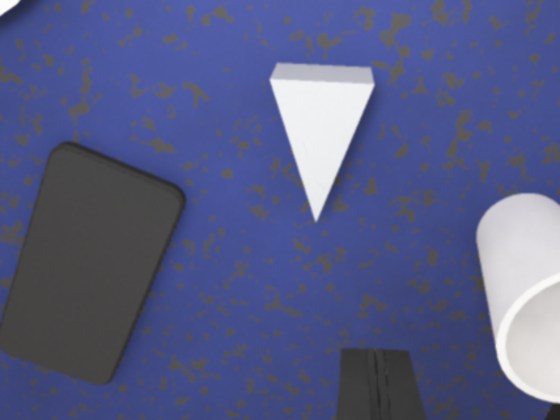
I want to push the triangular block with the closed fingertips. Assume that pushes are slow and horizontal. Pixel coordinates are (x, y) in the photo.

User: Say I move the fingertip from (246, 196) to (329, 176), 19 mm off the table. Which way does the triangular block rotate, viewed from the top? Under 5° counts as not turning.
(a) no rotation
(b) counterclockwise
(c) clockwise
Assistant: b
